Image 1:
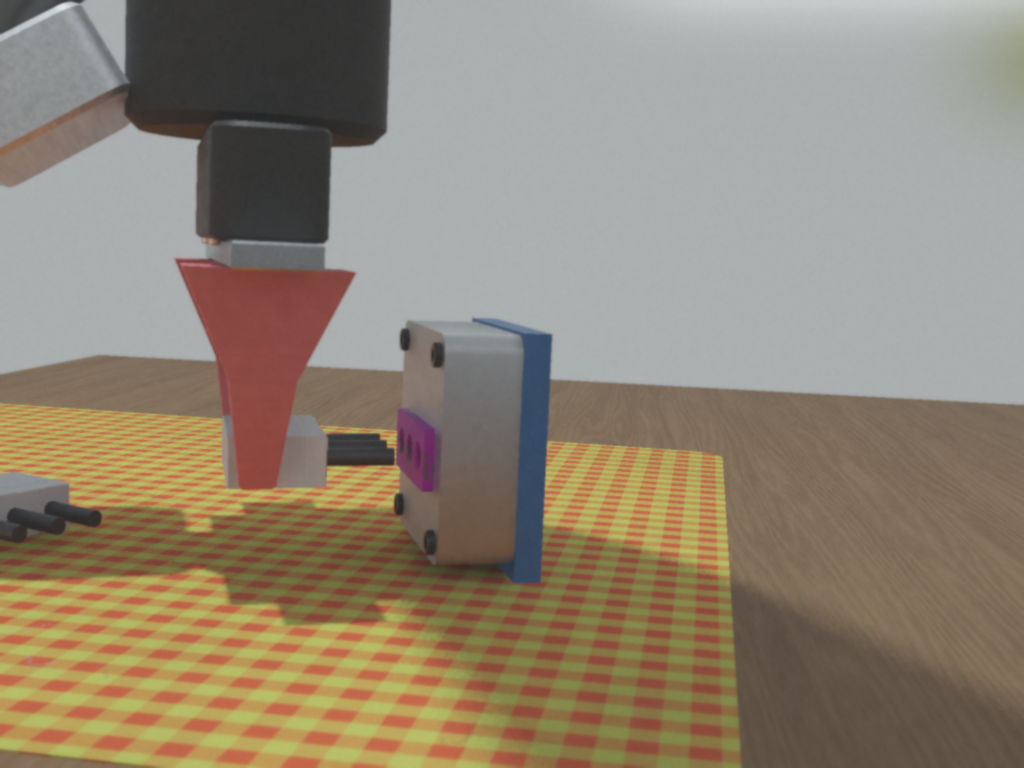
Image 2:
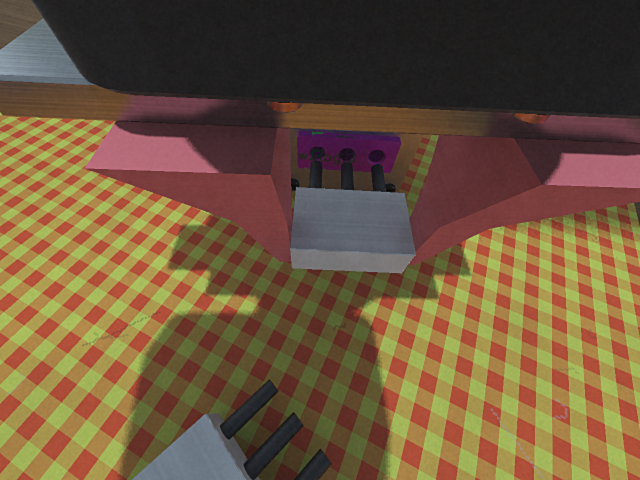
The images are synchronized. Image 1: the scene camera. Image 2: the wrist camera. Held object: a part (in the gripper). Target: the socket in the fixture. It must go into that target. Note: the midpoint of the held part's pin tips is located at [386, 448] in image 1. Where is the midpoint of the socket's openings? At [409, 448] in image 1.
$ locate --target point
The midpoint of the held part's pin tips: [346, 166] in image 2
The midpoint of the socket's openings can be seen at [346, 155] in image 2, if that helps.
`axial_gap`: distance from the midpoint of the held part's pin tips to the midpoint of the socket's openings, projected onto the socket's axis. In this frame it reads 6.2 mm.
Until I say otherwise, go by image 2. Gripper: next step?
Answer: It's lined up and straight, so guide it straight in.
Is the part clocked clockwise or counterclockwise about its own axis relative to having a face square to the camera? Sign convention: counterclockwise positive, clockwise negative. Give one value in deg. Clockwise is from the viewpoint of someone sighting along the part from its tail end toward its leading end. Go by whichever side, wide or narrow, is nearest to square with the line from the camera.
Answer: -9
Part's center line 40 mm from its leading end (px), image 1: [233, 450]
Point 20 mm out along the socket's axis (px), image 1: [334, 447]
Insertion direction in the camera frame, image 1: [0.97, 0.01, 0.26]
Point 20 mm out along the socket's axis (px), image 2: [348, 192]
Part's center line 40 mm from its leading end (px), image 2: [350, 256]
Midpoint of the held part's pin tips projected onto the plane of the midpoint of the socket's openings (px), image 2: [346, 156]
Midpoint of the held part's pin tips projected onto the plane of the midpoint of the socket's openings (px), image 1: [409, 448]
